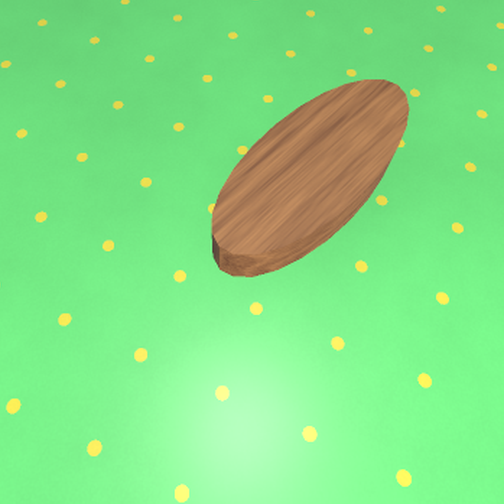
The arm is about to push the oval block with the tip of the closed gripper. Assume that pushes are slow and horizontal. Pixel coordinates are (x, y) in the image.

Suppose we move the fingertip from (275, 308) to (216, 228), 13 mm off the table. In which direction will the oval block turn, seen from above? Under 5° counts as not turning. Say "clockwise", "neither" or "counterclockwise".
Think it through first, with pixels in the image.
In the image, it goes mostly up.
The center of mass is at (312, 172). Projected to the push's height, it's at (314, 167).
The push's line passes left of the center of mass.
Pushing up, left of the center of mass, turns it clockwise.
Answer: clockwise
